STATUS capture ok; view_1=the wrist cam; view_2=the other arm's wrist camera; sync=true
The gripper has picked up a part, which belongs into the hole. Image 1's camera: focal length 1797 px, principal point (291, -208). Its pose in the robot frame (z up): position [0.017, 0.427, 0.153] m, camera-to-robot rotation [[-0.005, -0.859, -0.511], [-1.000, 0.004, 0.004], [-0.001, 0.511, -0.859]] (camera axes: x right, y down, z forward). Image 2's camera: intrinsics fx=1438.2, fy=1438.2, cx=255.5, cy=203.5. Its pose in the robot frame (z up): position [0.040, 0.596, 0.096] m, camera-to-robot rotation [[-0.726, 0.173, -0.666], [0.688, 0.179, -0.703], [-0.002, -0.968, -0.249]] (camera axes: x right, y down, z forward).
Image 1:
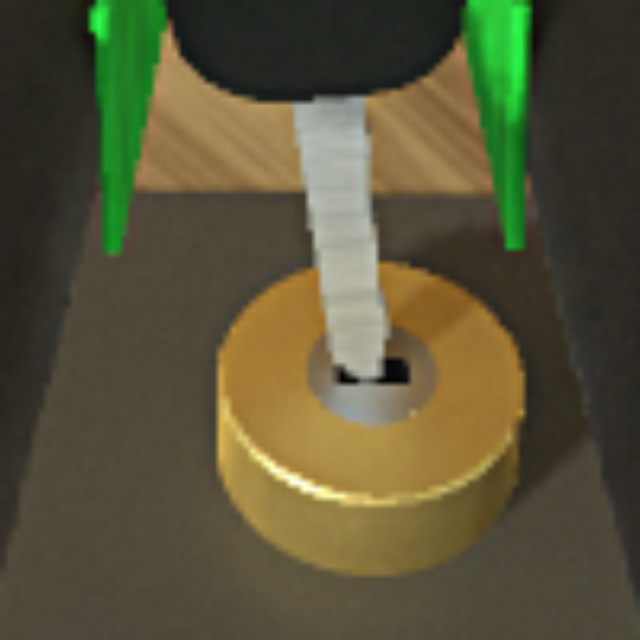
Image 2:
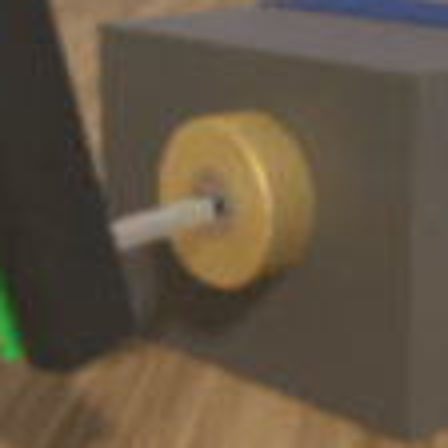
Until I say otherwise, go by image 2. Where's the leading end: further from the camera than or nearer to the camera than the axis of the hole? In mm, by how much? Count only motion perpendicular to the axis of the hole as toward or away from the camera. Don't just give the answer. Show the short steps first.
Image 2: leading end at (210, 205), hole at (211, 204)
Image 1: leading end at (370, 369), hole at (371, 371)
Let g be the gap along the axis, d the offset away from image 2's camera, and s the offset downward in image 2
s ≈ 0.1 mm
In image 2 it looks 0.2 mm out along the axis: 0.78 g + 0.62 d = 0.2
In image 1 it looks -0.2 mm across the axis (right is positive): 0.92 d - 0.4 s = -0.2
Solving: g = 0.4 mm, d = -0.2 mm
=> 0.2 mm nearer

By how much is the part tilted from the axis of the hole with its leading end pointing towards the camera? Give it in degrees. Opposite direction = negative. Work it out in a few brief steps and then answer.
Leading end at (210, 205)
20 mm back along its center line: (126, 231)
If it were straight, that would be at (114, 226)
The difference has a component of 9.4 px nearer to the camera
At about 3.63 px/mm, that's 9.4 / 3.63 = 2.6 mm
Its tail end leans asin(2.6 / 20) = 7° that way, so its leading end points further from the camera
=> -7
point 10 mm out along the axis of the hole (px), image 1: (376, 294)
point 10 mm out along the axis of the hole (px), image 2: (164, 214)
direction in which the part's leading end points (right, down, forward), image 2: [0.64, -0.21, 0.74]
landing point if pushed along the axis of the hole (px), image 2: (211, 204)
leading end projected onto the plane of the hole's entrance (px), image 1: (369, 371)
